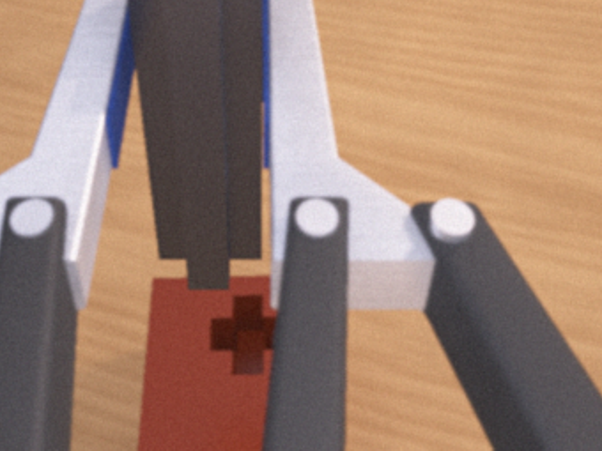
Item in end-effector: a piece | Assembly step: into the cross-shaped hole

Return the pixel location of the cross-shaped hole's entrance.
(247, 333)

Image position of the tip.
(211, 242)

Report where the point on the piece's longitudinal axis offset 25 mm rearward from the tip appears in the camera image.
(206, 160)

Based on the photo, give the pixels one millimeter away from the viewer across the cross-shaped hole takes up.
3.8

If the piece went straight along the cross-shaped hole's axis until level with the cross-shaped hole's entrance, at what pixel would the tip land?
(234, 381)

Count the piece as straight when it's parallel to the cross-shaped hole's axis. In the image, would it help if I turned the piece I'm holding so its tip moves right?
Yes

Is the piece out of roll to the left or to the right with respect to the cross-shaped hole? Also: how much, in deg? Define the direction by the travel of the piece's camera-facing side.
0 deg

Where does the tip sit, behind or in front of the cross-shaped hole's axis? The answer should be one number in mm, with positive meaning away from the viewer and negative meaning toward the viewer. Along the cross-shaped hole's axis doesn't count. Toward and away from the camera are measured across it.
-11

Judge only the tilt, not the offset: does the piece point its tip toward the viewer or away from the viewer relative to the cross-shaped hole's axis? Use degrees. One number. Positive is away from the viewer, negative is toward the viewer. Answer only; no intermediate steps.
-7

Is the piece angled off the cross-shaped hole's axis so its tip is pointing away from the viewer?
No

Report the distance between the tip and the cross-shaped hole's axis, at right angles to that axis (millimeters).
13 mm
